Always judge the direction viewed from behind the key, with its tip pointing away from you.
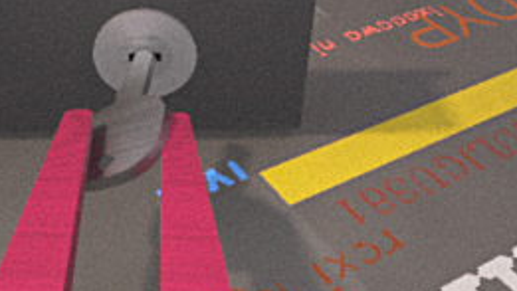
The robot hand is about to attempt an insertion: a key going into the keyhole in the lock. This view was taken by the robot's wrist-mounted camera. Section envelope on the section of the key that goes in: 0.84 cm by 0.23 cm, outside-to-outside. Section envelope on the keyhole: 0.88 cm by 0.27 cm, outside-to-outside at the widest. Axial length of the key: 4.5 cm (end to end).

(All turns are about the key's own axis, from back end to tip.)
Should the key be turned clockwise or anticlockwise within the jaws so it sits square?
clockwise
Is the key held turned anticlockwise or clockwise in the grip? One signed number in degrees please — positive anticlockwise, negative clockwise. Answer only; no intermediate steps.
31
